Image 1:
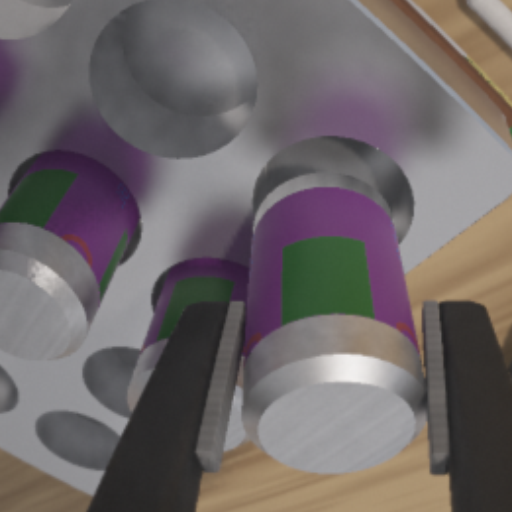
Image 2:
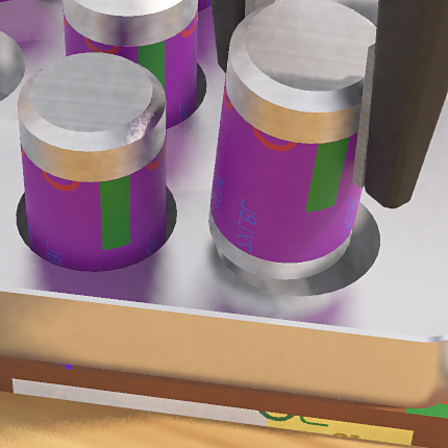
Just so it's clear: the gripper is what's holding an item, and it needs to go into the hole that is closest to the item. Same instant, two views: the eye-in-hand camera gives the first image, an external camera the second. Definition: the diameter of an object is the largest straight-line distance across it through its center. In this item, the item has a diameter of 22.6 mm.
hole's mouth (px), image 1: x=332, y=208
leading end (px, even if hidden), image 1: x=323, y=225
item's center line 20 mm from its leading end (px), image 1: x=328, y=310
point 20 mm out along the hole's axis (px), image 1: x=323, y=291
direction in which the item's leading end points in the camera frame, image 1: [-0.11, -0.68, 0.72]
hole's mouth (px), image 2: x=296, y=235
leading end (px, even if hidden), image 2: x=278, y=231
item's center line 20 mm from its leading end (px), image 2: x=293, y=145
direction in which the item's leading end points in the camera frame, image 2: [-0.01, 0.58, 0.81]
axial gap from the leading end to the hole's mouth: 1.2 mm
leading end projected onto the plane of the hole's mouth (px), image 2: x=278, y=236
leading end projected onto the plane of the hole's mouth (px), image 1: x=323, y=221
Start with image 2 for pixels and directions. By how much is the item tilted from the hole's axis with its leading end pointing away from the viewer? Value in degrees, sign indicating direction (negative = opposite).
5
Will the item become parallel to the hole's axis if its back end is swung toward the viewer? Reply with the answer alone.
no
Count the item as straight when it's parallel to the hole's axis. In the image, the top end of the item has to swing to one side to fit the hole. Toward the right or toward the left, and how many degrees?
Toward the left, 4°
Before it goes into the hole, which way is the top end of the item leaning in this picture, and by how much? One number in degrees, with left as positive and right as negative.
-4°
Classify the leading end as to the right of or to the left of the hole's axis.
left
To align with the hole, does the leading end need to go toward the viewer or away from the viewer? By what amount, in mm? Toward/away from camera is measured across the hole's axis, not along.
0.5 mm away
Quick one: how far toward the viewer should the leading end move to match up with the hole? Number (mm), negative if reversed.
-0.5
